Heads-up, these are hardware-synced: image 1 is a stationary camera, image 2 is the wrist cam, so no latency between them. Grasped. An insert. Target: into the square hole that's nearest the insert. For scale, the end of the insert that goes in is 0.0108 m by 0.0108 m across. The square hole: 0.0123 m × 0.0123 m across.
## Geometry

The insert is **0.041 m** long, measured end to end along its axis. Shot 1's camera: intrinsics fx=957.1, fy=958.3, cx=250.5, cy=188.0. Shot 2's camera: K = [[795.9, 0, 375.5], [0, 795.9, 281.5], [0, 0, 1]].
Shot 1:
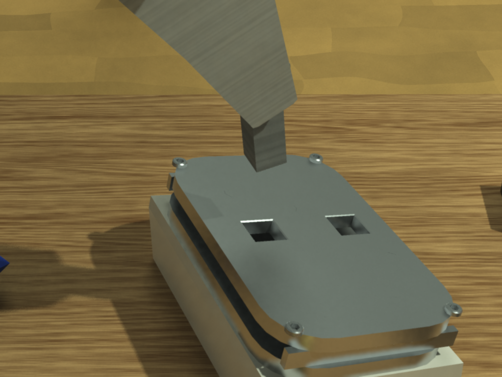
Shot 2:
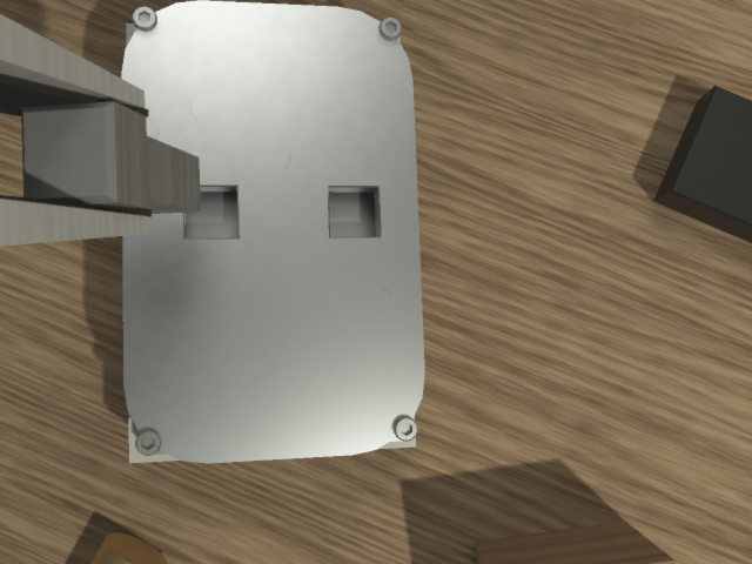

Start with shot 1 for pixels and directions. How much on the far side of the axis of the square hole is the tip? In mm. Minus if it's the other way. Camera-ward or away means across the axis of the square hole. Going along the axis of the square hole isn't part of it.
-3.4
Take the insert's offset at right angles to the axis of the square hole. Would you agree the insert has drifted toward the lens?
Yes
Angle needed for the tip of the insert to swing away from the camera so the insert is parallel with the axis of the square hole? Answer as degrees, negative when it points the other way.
-15
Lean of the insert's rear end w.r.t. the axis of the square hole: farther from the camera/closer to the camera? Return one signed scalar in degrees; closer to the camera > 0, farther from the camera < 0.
15
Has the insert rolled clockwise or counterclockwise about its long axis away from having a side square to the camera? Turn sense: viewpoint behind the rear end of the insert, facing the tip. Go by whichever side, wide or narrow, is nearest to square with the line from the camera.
counterclockwise
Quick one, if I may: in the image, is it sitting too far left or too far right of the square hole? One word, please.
left
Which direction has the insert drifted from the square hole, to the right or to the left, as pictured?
It has drifted to the left.
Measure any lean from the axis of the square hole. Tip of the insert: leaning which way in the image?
Right
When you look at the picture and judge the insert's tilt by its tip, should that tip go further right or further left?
The tip should go further left.
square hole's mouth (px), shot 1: (264, 230)
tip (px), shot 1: (265, 158)
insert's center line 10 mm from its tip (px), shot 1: (263, 135)
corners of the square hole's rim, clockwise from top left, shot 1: (241, 221), (272, 219), (287, 239), (255, 241)
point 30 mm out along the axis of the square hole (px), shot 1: (283, 155)
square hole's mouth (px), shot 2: (211, 212)
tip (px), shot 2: (174, 186)
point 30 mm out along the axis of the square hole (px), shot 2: (207, 184)
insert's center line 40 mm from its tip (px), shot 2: (67, 154)
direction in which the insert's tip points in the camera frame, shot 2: [0.15, 0.00, 0.99]
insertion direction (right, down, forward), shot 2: [-0.18, 0.10, 0.98]
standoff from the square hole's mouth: 28.8 mm
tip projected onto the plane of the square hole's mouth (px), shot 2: (183, 212)
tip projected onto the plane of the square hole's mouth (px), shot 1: (247, 231)
